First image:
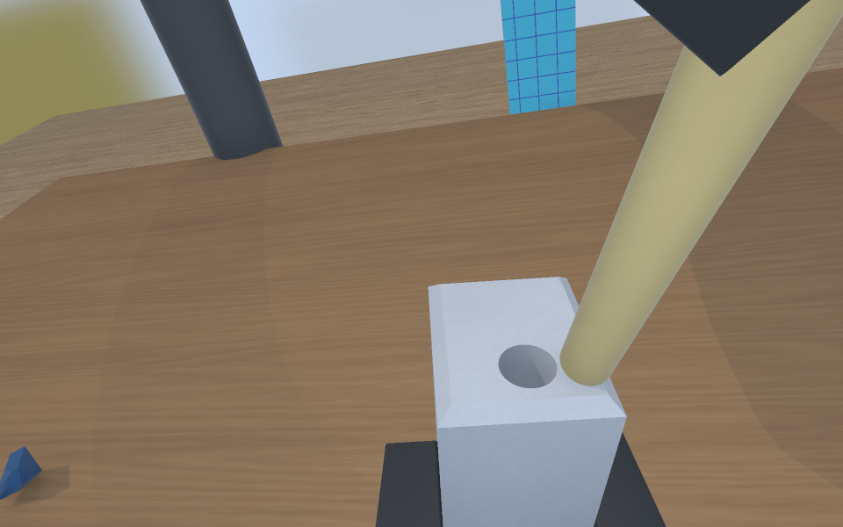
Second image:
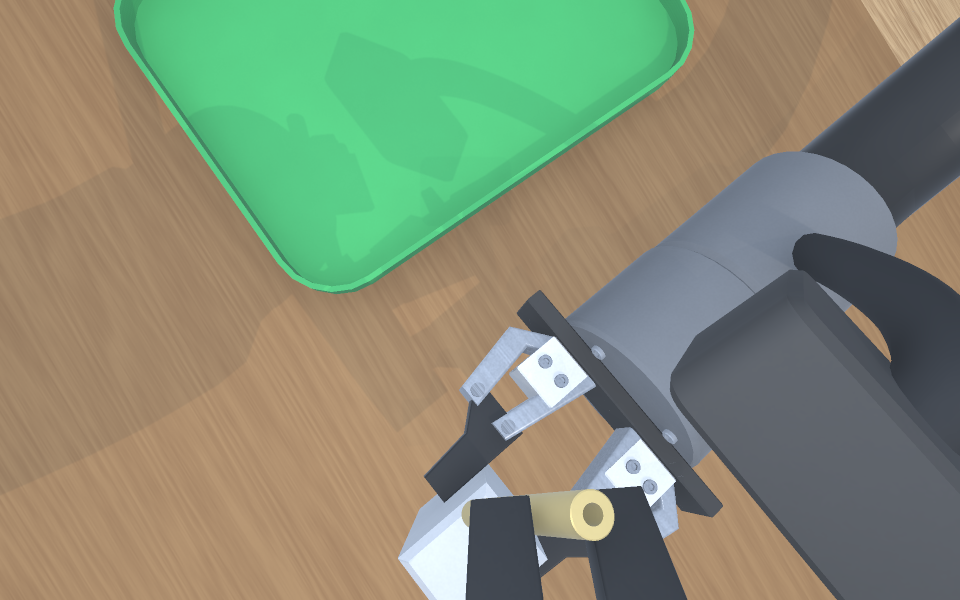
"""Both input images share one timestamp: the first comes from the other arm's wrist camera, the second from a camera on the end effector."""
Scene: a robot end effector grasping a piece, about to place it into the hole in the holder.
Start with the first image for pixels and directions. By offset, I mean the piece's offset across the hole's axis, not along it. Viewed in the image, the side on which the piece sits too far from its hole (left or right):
Right
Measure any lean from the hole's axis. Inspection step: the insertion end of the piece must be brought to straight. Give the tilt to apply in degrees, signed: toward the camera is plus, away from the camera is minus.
17°
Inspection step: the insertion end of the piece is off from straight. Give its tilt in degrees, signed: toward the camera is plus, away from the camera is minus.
-17°
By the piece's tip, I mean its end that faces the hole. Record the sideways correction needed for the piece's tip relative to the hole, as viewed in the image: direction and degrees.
Right, 6°
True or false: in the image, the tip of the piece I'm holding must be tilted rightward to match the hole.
True
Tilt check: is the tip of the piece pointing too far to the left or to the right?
left
